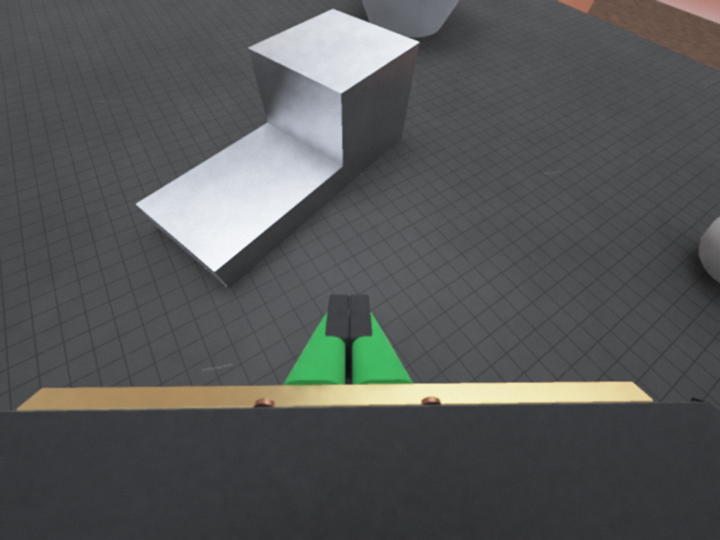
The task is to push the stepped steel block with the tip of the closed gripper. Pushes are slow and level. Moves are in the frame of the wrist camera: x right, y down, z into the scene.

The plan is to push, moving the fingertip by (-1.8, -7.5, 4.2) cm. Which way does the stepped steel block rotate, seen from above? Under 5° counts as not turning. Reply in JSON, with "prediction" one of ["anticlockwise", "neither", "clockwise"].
{"prediction": "clockwise"}

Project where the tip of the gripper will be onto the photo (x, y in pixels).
(317, 156)

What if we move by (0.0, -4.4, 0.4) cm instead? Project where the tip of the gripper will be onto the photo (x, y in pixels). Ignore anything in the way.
(349, 199)
